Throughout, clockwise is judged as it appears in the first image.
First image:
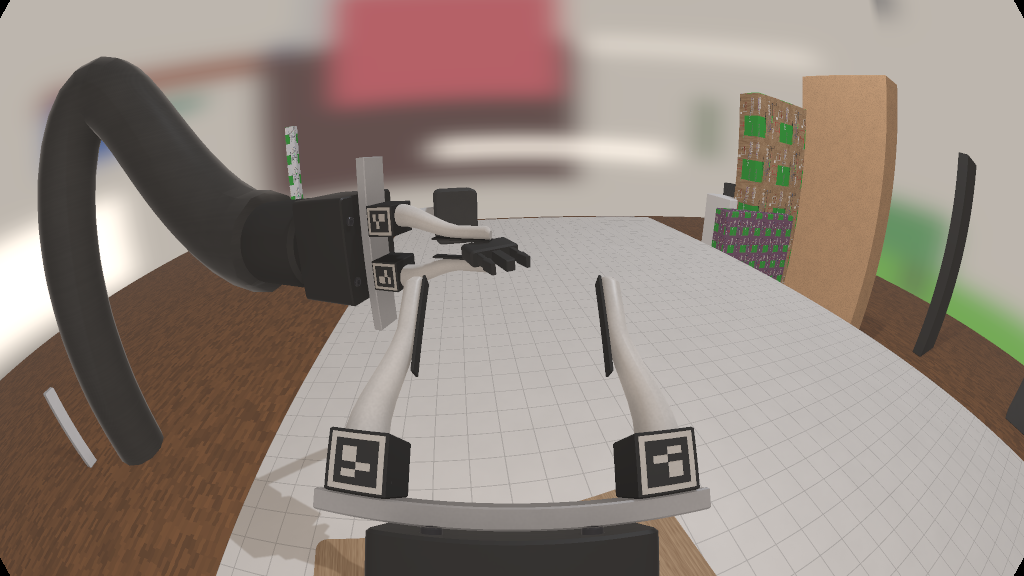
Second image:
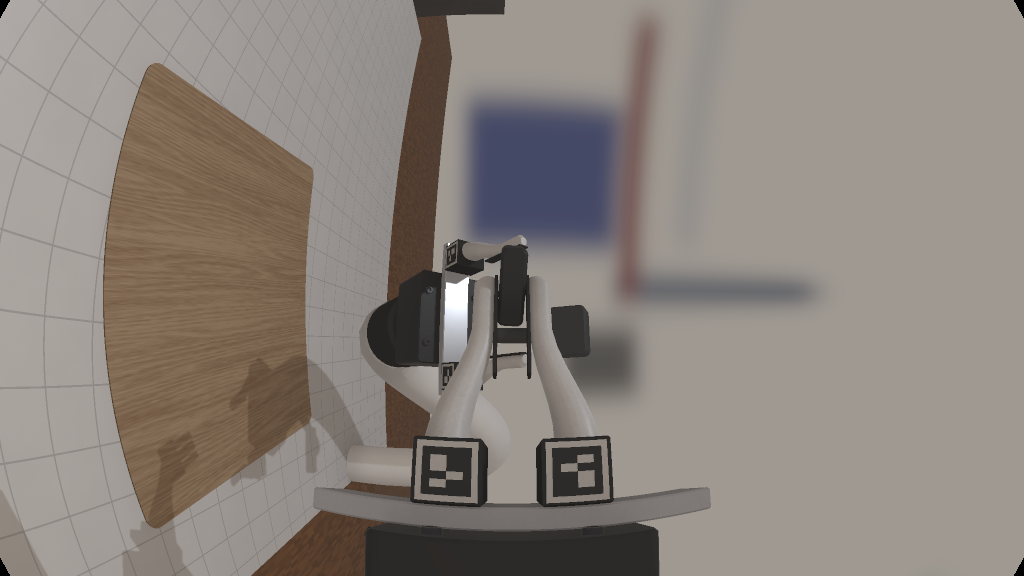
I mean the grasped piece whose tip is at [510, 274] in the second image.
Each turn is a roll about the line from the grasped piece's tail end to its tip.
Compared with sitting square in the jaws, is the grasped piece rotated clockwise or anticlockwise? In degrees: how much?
4° anticlockwise
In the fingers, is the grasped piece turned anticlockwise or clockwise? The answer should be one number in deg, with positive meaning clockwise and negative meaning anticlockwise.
-4
